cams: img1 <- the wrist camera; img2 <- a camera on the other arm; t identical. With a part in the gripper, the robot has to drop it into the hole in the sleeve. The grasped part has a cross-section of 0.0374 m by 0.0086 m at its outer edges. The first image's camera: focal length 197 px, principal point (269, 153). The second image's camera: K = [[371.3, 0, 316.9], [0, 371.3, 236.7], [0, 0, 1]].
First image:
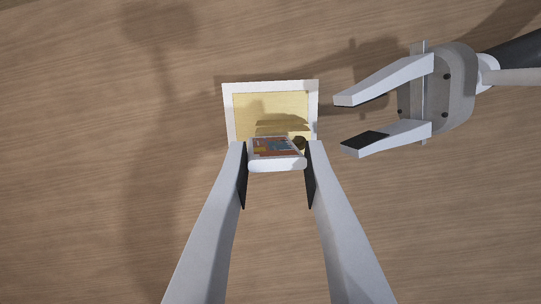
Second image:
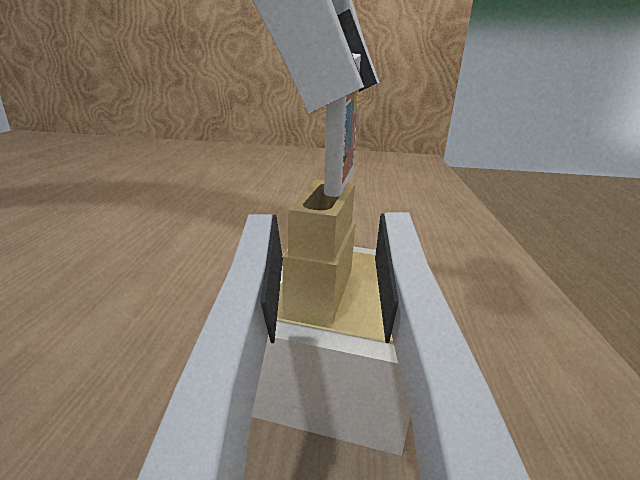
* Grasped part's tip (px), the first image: (268, 140)
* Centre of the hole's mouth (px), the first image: (283, 143)
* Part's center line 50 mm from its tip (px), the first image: (276, 159)
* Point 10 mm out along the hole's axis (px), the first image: (283, 146)
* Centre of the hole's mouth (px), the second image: (325, 195)
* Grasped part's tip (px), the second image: (339, 181)
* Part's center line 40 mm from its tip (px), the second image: (343, 103)
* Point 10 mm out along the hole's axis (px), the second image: (326, 176)
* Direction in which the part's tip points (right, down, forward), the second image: [-0.01, 0.84, 0.54]
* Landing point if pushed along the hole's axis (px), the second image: (339, 188)
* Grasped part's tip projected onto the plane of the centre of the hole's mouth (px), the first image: (268, 139)

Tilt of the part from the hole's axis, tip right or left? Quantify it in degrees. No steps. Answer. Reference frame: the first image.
Left, 8°

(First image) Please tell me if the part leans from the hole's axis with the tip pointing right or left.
Left

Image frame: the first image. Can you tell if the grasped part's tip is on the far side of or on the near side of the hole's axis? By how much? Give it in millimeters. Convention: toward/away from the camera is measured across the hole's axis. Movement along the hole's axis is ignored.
Near side, 4.3 mm

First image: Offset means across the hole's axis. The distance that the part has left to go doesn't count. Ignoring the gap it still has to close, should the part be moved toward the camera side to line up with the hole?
No

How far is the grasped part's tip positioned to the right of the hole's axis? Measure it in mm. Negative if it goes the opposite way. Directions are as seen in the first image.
-13.4

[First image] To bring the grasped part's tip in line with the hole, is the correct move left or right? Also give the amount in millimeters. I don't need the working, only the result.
Right, 13.4 mm
